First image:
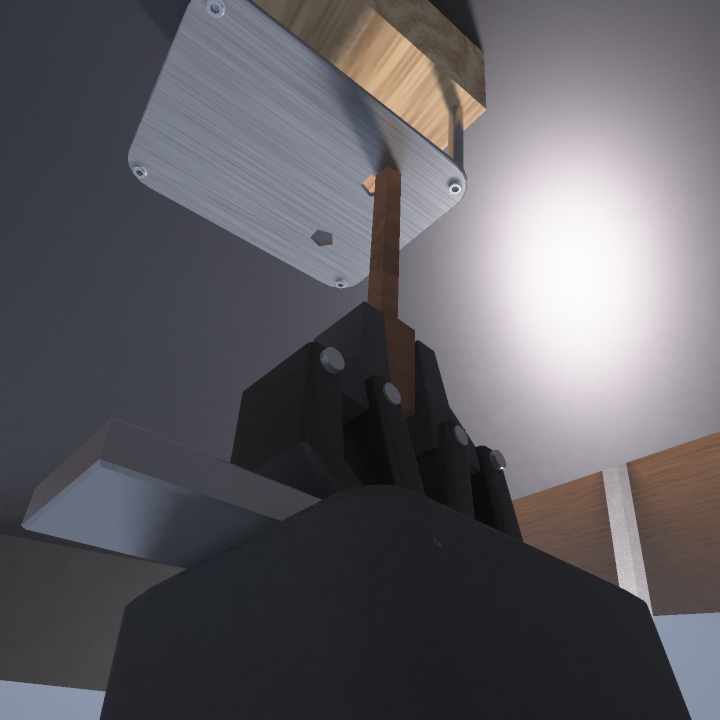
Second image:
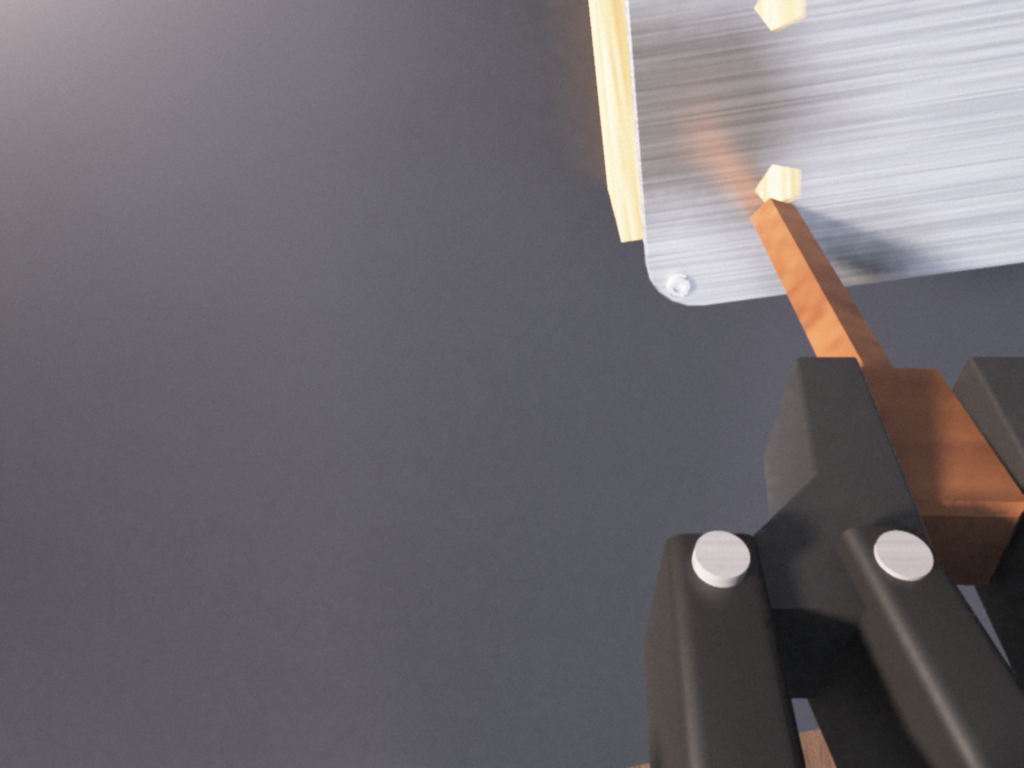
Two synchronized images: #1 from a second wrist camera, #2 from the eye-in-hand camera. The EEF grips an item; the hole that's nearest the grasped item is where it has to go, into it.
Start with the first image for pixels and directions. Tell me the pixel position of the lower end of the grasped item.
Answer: (388, 177)
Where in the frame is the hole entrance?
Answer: (374, 186)
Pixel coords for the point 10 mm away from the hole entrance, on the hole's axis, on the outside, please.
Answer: (371, 208)
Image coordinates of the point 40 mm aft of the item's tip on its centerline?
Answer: (384, 278)
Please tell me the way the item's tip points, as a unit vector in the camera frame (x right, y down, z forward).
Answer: [0.07, -0.85, 0.53]
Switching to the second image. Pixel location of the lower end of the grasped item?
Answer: (773, 218)
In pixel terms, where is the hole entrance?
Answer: (779, 186)
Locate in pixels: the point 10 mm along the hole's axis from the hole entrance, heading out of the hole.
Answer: (796, 208)
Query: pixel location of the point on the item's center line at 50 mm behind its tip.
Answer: (859, 378)
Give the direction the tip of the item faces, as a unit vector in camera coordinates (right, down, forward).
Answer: [0.03, -0.56, 0.82]
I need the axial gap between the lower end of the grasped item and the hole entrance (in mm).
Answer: 0.3 mm
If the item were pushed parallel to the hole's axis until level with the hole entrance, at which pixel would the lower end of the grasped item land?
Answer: (773, 217)
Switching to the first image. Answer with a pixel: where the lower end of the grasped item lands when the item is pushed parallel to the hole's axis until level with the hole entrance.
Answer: (388, 177)
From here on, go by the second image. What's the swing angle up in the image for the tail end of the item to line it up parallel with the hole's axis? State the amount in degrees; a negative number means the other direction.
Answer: 2
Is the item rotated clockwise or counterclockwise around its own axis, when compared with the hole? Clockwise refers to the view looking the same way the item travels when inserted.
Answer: Clockwise
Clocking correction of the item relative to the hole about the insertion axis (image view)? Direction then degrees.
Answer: CCW 9 deg
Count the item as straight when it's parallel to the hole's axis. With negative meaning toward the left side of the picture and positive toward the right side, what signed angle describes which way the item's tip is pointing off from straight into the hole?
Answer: +2°
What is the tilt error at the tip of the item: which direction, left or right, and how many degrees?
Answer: Right, 2°
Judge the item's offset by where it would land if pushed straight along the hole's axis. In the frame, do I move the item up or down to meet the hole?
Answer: up
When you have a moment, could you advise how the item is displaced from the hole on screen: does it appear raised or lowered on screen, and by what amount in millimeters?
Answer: Lowered, 5.6 mm
